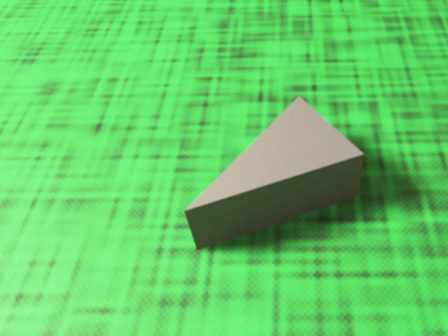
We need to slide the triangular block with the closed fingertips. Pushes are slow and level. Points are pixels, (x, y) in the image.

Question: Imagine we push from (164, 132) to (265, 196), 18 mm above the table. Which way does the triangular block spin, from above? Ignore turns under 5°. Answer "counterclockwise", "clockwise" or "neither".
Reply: counterclockwise

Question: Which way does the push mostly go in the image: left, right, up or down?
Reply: right
